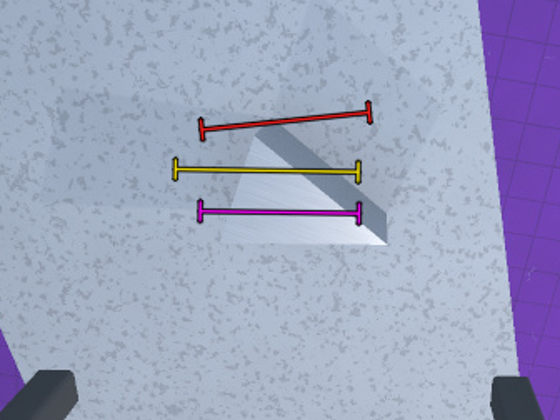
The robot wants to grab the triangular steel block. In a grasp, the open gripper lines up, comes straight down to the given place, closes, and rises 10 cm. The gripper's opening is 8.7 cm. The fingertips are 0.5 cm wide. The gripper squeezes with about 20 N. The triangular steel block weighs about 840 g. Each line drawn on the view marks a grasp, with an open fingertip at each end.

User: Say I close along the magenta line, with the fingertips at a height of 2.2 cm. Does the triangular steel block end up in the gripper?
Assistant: No.
